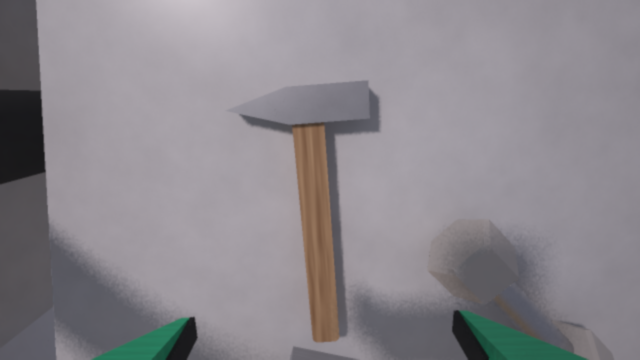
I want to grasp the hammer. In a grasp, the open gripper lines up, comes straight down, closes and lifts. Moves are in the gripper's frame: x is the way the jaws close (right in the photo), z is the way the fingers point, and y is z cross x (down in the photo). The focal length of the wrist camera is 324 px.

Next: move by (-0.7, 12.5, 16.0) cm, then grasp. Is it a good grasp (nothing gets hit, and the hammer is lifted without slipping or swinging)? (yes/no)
no

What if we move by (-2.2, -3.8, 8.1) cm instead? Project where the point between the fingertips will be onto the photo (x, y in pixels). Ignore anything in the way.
(280, 164)

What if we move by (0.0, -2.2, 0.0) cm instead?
(322, 264)

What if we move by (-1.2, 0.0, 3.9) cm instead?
(296, 265)

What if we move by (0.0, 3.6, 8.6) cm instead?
(323, 280)

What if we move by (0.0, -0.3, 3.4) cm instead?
(322, 264)

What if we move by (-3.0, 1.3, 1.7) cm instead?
(249, 324)
